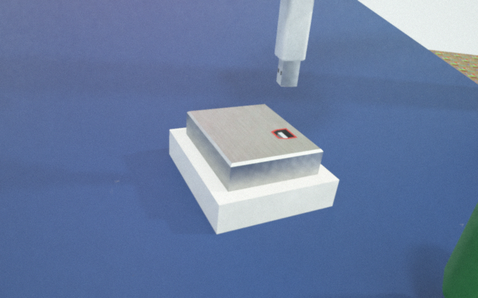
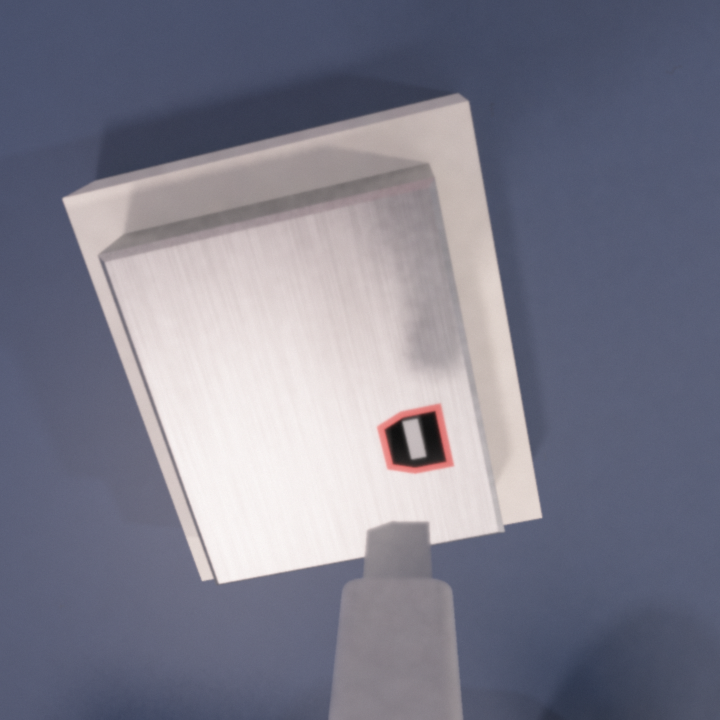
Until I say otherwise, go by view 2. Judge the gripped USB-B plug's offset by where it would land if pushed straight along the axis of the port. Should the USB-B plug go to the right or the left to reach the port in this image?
The right
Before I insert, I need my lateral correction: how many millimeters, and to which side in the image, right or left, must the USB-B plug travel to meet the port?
3 mm, right
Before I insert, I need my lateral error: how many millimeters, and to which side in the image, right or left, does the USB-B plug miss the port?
3 mm, left
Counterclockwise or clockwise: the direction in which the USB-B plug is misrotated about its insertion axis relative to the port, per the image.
clockwise
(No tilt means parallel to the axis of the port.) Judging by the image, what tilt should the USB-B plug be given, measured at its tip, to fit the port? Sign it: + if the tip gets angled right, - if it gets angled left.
-2°
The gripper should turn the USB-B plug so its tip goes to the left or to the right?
So the tip goes to the left.
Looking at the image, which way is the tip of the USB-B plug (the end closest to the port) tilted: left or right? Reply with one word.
right
